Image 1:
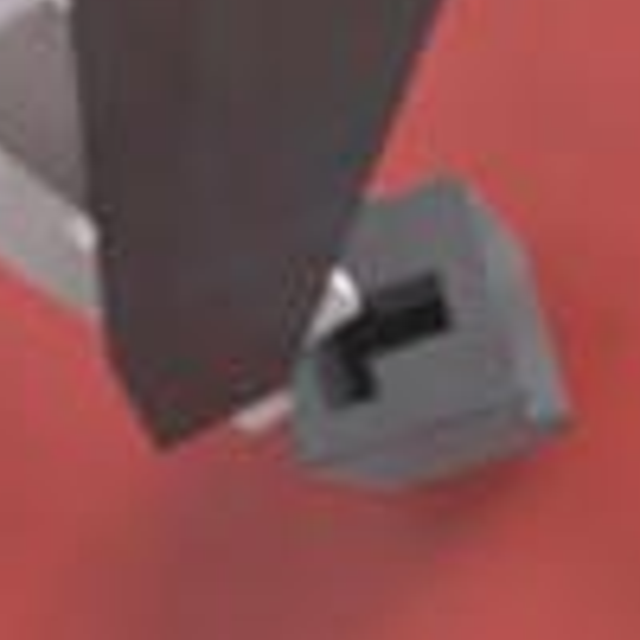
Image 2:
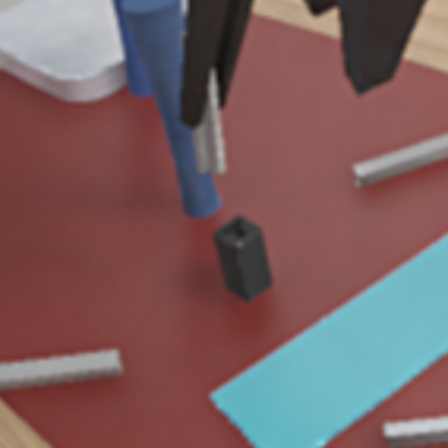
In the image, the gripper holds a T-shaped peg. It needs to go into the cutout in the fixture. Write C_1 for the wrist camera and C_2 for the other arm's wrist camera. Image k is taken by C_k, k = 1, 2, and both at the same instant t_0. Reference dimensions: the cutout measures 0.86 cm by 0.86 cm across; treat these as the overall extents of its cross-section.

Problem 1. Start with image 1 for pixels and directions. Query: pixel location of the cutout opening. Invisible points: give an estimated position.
x=376, y=322

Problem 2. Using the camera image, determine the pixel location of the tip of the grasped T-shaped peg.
x=282, y=326

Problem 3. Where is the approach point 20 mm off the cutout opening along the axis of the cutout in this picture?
x=312, y=284

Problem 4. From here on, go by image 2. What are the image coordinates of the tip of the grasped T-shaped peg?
x=214, y=170

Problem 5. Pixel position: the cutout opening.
x=236, y=230

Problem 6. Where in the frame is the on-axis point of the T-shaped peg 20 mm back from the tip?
x=207, y=119

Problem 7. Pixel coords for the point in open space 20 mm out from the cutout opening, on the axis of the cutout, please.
x=226, y=187

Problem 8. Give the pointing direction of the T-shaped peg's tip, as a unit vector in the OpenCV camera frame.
[0.02, 0.80, 0.60]

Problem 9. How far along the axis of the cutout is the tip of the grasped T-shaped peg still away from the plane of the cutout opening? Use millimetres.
29.3 mm

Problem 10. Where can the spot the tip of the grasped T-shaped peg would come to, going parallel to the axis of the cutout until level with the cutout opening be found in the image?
x=229, y=234

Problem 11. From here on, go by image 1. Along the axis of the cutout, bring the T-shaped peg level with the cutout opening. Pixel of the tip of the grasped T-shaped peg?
x=380, y=376

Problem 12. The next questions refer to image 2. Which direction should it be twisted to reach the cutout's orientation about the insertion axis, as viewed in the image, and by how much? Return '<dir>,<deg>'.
clockwise,14

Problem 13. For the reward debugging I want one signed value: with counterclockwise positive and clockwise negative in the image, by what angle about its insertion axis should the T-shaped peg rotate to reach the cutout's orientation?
-14°

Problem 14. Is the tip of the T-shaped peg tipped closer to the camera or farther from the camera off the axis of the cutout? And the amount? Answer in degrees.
Closer, 3 degrees

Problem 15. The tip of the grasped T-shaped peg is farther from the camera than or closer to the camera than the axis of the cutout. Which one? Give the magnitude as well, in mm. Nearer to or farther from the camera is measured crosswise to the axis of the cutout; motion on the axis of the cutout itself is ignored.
Closer, 1.0 mm

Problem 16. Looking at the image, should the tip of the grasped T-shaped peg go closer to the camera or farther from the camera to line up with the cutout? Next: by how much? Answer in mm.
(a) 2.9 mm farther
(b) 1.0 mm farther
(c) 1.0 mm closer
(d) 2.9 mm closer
b

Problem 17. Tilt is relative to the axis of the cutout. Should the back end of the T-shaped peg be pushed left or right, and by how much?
Left, 5°

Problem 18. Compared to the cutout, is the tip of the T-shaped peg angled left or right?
Left.

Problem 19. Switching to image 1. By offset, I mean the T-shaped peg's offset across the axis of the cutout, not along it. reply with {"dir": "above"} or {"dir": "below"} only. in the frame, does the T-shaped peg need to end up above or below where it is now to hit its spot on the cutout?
{"dir": "above"}

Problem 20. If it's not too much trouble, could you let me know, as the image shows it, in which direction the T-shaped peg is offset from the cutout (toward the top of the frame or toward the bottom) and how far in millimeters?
Toward the bottom of the frame, 3.1 mm
